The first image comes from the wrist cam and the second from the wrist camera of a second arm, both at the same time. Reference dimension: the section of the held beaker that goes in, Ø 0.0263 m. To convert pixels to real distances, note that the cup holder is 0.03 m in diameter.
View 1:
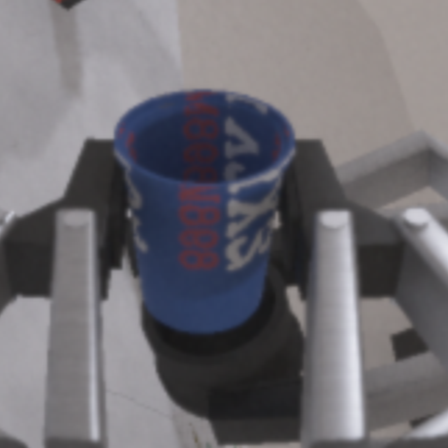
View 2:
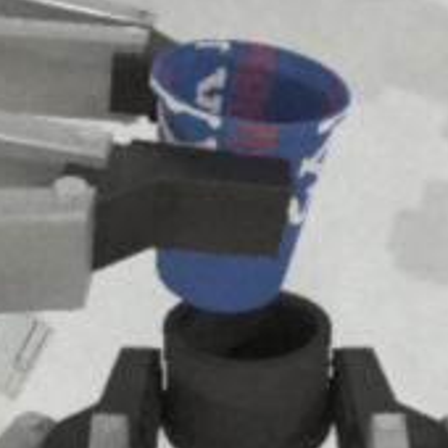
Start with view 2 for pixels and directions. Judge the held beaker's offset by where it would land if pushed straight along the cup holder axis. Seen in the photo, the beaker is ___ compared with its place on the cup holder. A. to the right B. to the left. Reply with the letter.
B
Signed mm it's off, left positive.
5.5 mm
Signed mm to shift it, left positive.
-5.5 mm
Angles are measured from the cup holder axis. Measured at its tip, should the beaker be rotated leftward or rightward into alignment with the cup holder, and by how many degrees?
Rightward, 8°
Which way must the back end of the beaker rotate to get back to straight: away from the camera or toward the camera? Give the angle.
Away from the camera, 13°
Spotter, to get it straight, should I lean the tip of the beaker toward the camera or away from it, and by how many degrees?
Toward the camera, 13°
